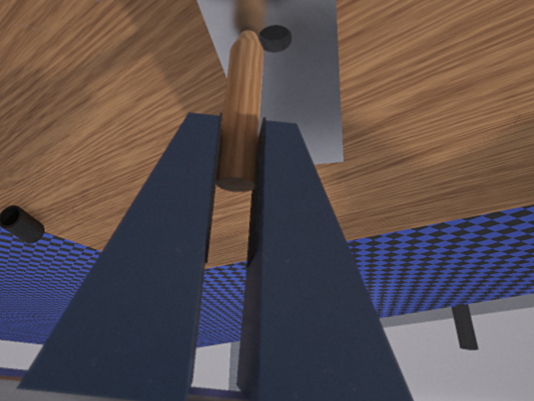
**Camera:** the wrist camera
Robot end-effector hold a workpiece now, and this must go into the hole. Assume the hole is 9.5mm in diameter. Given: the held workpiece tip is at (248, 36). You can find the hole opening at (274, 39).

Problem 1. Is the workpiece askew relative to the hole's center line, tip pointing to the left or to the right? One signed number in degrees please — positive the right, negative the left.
+2

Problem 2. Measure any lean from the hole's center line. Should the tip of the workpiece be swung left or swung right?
It should be swung left.

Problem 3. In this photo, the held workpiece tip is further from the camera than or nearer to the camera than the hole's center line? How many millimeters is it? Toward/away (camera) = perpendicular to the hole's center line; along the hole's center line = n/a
1.4 mm nearer

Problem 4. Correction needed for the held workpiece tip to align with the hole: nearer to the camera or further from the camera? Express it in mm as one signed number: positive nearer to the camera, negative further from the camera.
-1.4

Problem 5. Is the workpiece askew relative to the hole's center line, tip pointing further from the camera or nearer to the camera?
Nearer

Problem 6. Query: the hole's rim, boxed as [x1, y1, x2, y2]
[257, 25, 292, 52]

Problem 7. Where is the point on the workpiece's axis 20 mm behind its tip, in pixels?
(242, 97)

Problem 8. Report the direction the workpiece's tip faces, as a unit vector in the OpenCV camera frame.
[0.09, -0.91, 0.39]

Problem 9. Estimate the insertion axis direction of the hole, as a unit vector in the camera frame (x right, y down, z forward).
[0.06, -0.87, 0.49]

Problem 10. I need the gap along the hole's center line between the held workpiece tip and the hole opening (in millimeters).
0.4

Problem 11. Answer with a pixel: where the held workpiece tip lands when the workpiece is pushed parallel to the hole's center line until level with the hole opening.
(248, 35)
